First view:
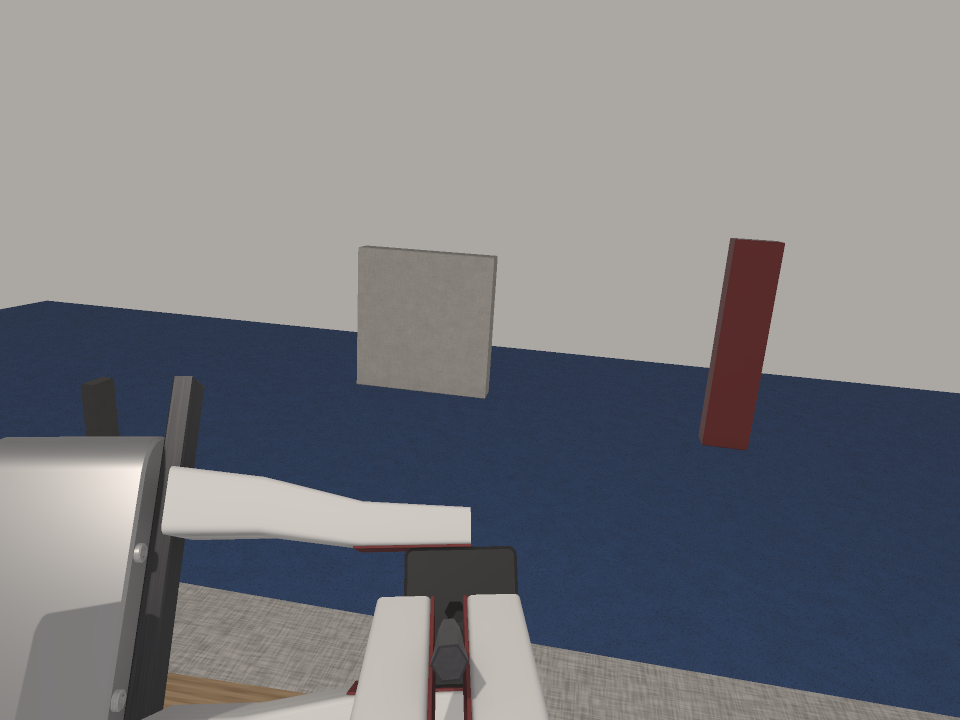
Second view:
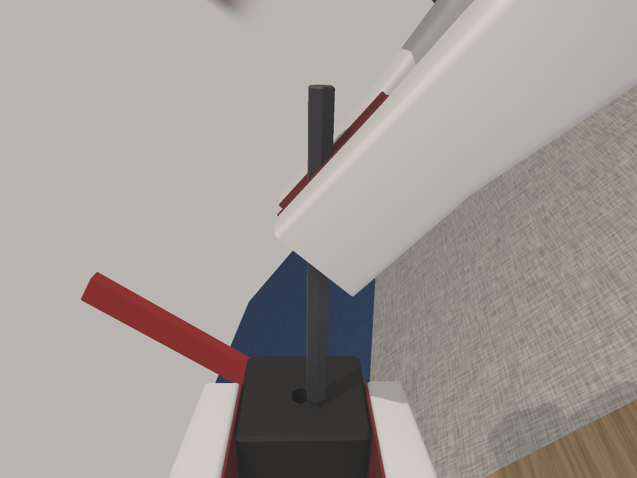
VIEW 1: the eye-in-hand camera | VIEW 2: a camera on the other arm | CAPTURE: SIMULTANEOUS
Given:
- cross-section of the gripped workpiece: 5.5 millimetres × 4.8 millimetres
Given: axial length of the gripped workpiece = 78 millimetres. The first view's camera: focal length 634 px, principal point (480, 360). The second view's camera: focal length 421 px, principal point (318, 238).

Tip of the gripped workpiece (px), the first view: (449, 628)
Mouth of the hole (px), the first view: (455, 611)
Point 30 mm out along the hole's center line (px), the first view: (456, 617)
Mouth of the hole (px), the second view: (300, 395)
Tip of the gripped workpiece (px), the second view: (315, 396)
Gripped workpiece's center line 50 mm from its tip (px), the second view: (318, 222)
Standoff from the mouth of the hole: 1.5 mm
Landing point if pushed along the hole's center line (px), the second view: (315, 400)
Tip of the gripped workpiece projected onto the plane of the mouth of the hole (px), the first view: (449, 628)

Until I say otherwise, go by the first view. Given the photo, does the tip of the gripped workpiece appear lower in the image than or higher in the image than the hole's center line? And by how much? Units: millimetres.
Lower, 4.0 mm

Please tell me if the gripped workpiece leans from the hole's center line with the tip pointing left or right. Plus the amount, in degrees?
0°

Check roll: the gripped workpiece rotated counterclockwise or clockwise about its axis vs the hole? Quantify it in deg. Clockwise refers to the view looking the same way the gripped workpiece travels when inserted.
Counterclockwise, 4°

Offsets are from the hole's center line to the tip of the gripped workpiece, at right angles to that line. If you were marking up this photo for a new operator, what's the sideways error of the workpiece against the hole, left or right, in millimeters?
Left, 1.5 mm

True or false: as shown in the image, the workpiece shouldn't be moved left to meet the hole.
True
